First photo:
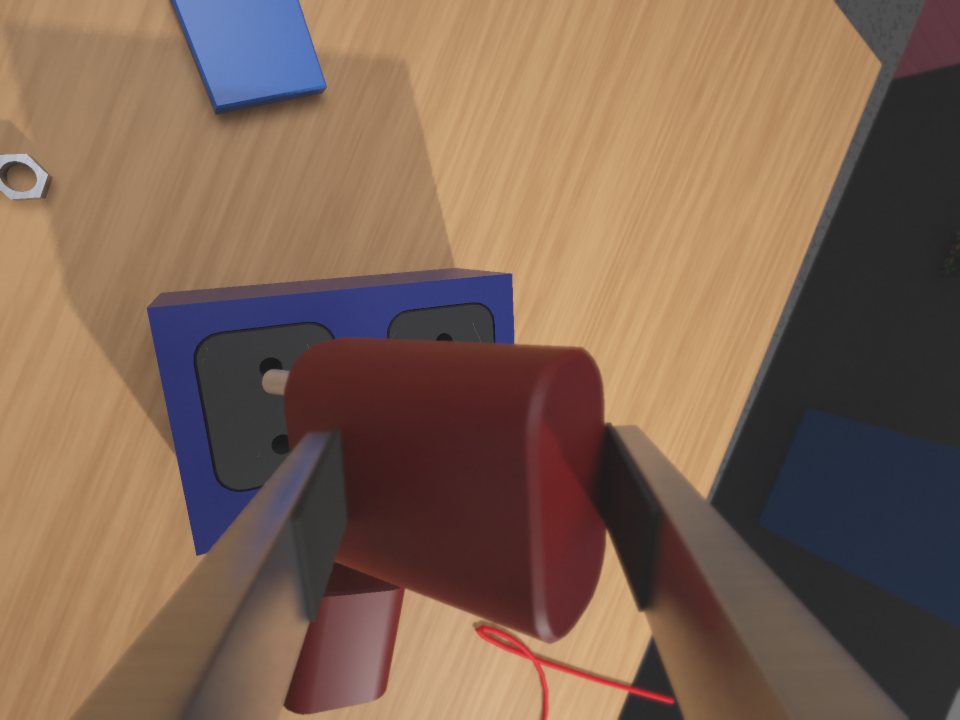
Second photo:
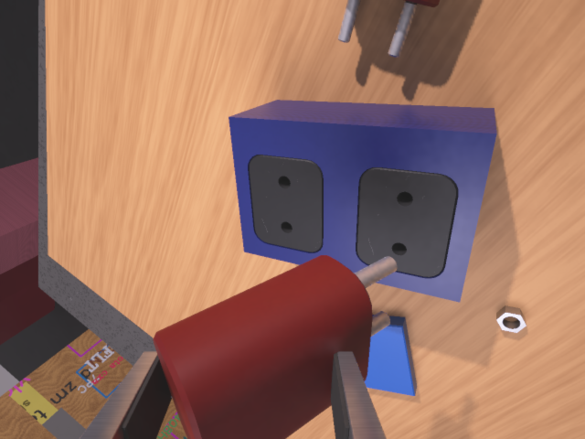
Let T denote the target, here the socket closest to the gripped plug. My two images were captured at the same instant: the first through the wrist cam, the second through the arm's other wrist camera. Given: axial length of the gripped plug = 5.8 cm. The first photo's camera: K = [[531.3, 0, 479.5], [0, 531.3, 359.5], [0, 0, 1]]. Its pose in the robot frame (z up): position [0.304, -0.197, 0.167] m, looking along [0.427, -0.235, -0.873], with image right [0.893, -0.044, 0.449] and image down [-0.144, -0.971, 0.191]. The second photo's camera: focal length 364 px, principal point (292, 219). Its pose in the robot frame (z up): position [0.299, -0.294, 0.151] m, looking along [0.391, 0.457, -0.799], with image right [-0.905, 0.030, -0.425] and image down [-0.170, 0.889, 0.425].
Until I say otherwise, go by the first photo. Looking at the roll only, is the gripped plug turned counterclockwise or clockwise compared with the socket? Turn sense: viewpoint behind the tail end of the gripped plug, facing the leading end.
clockwise

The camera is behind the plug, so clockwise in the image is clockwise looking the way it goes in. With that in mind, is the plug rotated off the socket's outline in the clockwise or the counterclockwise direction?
It's rotated off in the clockwise direction.

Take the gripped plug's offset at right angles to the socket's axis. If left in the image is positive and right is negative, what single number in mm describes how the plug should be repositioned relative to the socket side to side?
-2 mm

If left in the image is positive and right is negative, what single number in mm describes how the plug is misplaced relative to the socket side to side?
+2 mm

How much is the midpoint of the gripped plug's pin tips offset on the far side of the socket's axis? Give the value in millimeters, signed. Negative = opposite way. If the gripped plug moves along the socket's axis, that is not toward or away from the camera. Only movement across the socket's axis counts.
-5

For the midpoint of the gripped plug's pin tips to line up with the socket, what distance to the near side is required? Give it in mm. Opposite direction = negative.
-5

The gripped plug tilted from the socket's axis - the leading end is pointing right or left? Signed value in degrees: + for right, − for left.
-30

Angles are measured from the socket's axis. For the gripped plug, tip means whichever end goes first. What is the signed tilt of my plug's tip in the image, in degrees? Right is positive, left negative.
-30°
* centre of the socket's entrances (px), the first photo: (276, 406)
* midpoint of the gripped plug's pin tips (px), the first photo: (278, 432)
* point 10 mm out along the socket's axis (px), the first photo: (282, 419)
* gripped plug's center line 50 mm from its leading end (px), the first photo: (520, 482)
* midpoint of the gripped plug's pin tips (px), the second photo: (388, 291)
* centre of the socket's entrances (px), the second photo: (401, 224)
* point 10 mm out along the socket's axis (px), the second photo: (396, 238)
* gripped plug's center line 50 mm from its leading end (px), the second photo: (218, 392)
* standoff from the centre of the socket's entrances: 31 mm
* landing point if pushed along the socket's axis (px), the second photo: (408, 237)
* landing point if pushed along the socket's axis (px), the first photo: (262, 390)

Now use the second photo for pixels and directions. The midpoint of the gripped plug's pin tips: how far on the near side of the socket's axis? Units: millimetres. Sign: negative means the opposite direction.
-4

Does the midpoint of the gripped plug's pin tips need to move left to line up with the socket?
yes
